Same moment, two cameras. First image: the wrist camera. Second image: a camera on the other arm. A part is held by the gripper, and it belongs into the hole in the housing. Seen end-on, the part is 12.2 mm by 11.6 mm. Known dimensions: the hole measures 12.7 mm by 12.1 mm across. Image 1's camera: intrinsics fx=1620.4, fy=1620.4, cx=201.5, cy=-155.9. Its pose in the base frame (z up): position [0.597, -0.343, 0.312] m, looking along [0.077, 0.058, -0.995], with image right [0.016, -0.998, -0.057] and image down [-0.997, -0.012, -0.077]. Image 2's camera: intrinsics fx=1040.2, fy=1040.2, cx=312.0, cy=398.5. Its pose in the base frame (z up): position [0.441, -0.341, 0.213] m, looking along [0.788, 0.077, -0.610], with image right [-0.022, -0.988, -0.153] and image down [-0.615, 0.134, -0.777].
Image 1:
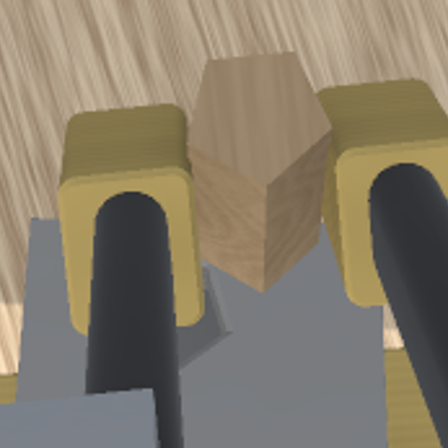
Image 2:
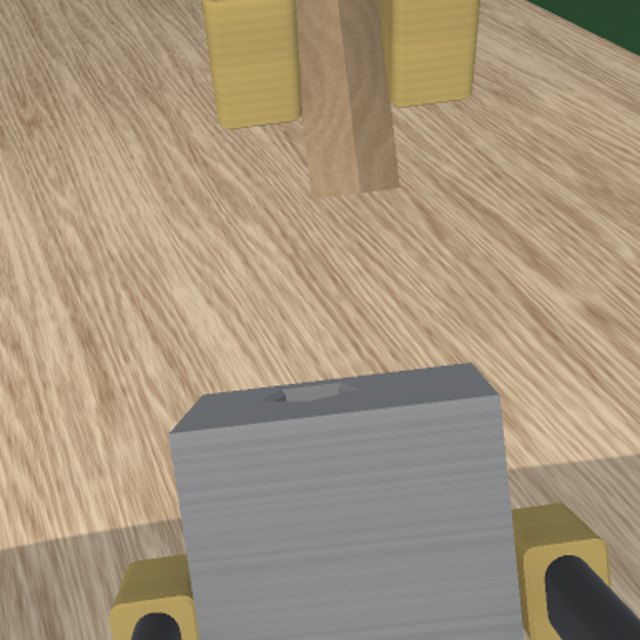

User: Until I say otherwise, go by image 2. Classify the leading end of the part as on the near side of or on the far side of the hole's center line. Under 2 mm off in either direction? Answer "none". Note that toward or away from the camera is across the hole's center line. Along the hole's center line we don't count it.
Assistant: none
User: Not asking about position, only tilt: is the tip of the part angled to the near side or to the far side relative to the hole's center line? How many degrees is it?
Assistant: far side, 2°
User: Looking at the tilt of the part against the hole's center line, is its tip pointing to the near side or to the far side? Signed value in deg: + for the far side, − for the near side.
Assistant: 2
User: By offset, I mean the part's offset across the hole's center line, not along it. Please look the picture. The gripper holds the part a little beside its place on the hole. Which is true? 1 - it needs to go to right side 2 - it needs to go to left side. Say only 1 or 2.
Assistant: 2
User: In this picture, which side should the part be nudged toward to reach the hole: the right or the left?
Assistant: It should be nudged toward the left.
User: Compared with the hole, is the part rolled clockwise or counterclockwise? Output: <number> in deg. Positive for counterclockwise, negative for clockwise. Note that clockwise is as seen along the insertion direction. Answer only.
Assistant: 7
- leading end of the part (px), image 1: [255, 230]
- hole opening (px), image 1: [171, 310]
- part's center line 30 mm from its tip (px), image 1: [257, 122]
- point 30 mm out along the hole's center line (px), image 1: [159, 218]
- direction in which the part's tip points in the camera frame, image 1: [0.02, 0.51, 0.86]
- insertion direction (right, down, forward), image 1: [0.02, 0.54, 0.84]
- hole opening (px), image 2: [310, 392]
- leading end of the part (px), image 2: [354, 193]
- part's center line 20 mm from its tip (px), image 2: [336, 42]
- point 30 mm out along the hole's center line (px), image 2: [282, 178]
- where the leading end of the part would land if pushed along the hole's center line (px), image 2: [376, 384]
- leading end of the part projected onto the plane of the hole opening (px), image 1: [254, 311]
